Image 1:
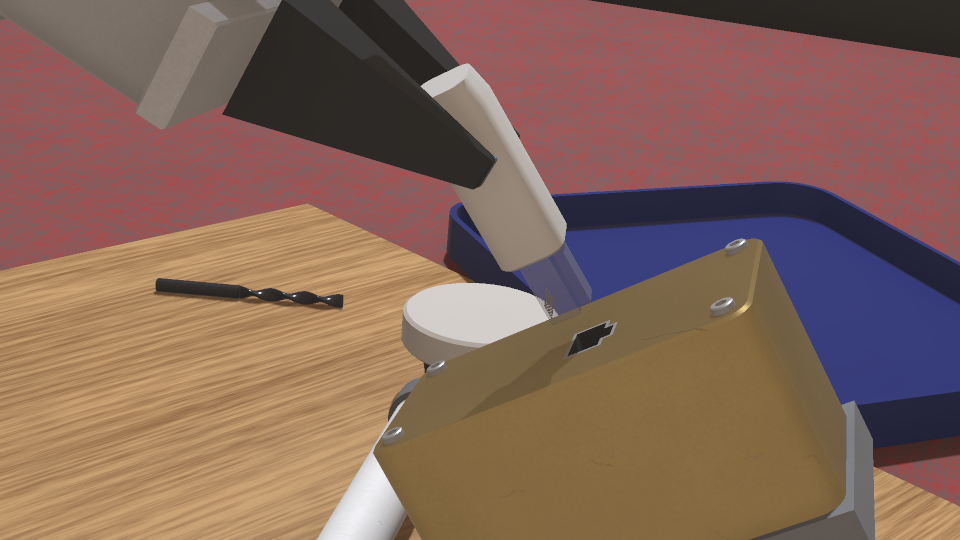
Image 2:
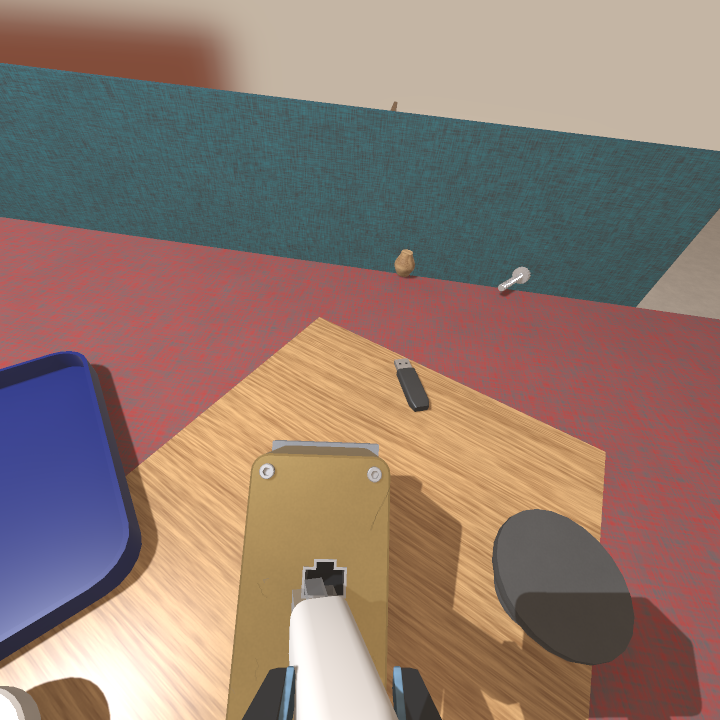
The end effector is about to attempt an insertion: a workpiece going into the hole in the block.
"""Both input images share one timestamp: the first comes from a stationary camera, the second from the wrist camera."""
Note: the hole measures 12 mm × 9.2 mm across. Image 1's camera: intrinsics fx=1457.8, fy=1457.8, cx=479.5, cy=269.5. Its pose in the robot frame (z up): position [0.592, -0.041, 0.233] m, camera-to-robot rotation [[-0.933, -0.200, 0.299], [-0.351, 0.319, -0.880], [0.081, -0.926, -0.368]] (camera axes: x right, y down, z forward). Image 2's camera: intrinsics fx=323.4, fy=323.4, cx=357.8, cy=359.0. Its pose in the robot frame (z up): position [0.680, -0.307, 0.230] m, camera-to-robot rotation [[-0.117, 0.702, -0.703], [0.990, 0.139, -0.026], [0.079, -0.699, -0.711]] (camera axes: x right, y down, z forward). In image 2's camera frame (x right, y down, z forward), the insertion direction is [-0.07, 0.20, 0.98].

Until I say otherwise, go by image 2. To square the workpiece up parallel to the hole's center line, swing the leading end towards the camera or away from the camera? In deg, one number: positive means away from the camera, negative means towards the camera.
-2
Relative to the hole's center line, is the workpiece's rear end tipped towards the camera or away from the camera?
towards
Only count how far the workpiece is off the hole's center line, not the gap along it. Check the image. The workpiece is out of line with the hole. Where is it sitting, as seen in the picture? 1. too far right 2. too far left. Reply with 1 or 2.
2
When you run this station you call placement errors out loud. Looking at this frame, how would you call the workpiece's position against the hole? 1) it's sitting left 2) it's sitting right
1
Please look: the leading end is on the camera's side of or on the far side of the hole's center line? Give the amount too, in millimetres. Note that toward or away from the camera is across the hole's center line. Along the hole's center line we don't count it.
far side, 1.5 mm
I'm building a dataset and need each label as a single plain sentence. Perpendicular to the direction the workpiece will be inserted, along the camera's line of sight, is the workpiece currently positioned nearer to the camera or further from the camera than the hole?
It is positioned further from the camera.
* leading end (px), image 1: (568, 305)
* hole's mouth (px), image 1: (587, 339)
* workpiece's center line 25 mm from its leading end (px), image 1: (512, 208)
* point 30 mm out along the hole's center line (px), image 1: (521, 213)
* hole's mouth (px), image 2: (324, 582)
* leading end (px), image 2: (312, 599)
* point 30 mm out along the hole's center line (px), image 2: (319, 648)
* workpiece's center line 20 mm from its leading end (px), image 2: (322, 643)
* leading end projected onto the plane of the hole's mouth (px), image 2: (314, 587)
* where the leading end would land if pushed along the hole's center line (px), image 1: (584, 336)
